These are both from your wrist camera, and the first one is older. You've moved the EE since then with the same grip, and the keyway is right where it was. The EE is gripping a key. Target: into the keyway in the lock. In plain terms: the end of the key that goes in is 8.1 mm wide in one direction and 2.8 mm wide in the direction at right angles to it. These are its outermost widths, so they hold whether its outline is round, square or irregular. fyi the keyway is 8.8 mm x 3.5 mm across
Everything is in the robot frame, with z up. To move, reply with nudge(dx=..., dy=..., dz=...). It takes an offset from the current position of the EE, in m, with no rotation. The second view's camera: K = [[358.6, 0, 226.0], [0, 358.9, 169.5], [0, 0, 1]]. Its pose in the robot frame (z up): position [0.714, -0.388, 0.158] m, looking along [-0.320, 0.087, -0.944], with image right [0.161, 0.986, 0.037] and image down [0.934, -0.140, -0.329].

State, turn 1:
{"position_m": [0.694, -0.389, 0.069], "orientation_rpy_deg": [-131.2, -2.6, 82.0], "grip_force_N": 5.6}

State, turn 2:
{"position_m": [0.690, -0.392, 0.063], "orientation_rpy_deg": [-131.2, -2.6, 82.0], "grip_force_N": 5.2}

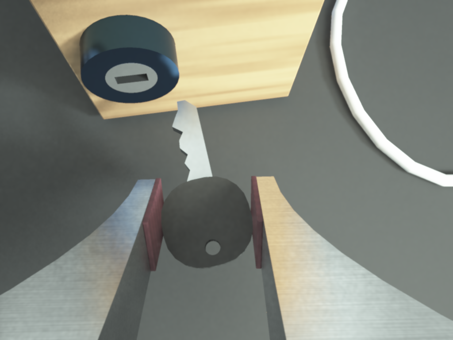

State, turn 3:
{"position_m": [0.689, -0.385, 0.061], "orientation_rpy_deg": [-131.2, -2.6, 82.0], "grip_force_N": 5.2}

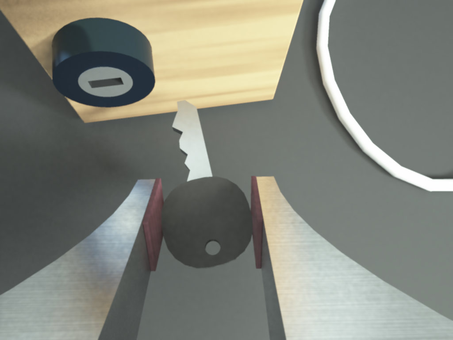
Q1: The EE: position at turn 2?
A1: [0.690, -0.392, 0.063]
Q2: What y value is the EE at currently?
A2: -0.385
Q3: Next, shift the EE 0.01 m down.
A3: nudge(dx=0.000, dy=0.000, dz=-0.010)
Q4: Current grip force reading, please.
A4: 5.2 N
